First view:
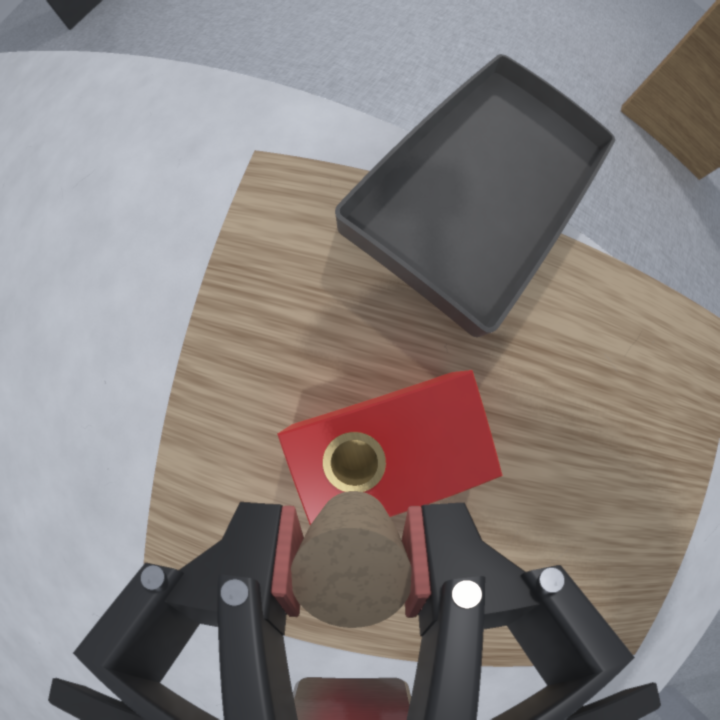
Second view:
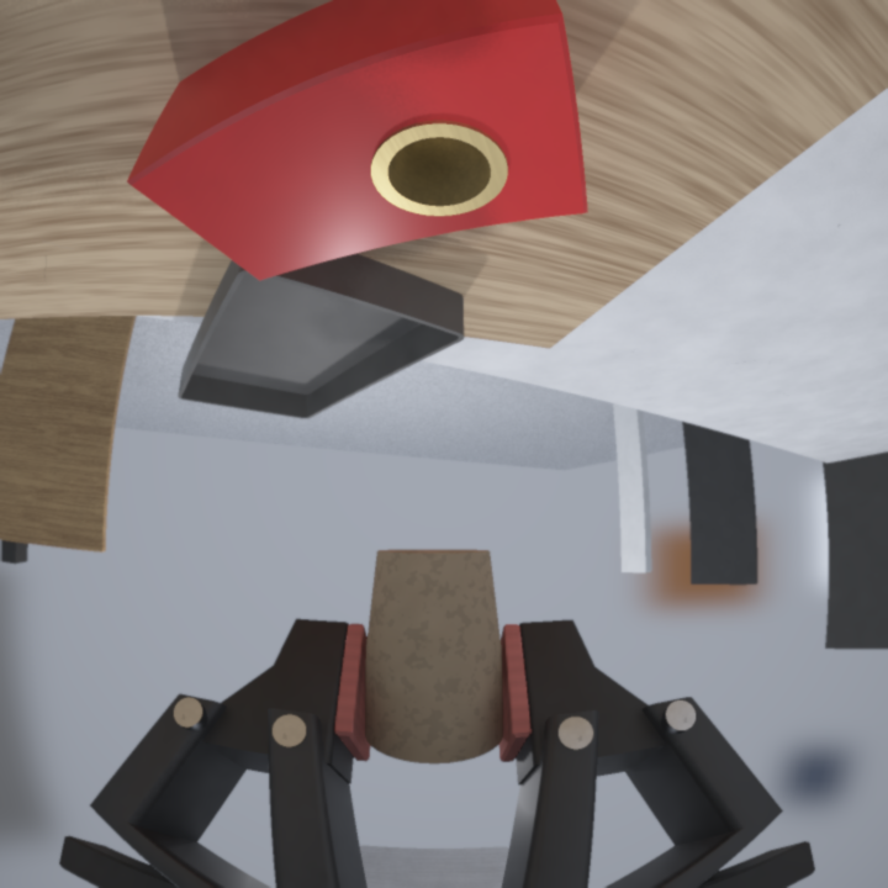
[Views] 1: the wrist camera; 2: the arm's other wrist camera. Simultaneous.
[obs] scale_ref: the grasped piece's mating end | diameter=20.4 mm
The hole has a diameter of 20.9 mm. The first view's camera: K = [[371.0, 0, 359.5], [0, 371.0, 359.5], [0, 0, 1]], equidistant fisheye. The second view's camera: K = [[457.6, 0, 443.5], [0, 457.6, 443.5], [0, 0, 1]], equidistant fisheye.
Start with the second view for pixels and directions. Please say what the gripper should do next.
Shift the grasped piece 0.8 mm right. Then push it straight in.
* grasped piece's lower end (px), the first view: [353, 522]
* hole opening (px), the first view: [354, 463]
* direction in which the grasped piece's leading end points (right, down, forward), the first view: [0.00, 0.06, 1.00]
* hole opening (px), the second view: [439, 174]
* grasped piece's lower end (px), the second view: [433, 551]
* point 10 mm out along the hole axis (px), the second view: [439, 209]
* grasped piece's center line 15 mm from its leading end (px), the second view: [433, 647]
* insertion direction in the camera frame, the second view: [0.00, -0.98, 0.20]
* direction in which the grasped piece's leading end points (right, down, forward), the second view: [0.00, -0.98, 0.20]
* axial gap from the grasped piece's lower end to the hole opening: 71.9 mm
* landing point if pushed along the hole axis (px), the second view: [435, 175]
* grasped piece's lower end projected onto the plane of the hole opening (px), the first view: [356, 462]

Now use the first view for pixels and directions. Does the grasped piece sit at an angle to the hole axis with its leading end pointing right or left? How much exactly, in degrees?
0.0°
